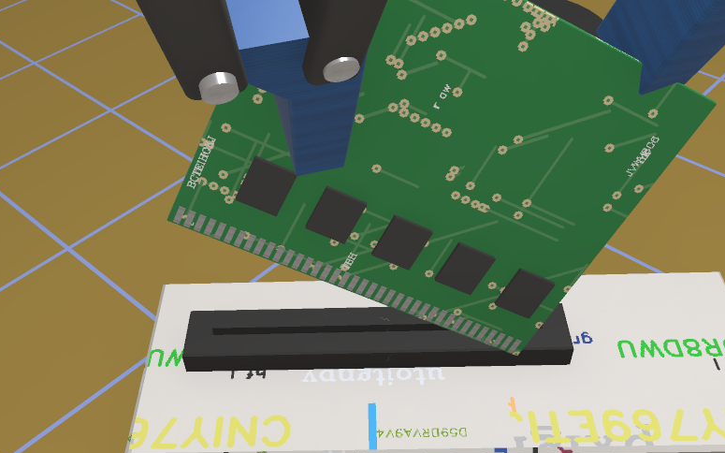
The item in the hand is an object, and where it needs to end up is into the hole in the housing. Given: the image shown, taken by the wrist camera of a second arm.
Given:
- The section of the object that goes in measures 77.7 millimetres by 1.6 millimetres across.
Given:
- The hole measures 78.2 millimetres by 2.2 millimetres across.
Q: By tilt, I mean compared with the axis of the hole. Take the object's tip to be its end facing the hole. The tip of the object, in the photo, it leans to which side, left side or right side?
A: left
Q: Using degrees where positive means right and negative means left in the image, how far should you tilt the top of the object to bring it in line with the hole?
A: -29°
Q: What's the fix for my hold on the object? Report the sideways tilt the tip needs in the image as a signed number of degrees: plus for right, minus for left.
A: 29°
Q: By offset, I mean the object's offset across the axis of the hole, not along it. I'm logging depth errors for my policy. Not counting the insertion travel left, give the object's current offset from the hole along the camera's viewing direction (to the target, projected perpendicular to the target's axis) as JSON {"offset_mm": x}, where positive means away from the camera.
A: {"offset_mm": -14.7}
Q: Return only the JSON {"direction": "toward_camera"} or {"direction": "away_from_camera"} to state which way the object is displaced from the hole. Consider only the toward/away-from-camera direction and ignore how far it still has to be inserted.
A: {"direction": "toward_camera"}
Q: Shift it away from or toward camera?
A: Away
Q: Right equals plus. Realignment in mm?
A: 4.6 mm
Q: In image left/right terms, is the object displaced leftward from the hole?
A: Yes
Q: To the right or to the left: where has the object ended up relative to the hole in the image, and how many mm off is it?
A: To the left, 4.6 mm
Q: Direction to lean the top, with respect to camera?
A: Toward the camera.
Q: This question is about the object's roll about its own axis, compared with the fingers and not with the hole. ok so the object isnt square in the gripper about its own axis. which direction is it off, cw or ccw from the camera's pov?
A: cw
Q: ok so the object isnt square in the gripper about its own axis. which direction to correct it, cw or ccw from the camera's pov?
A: ccw
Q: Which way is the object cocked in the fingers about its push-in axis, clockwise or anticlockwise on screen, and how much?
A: clockwise, 15°
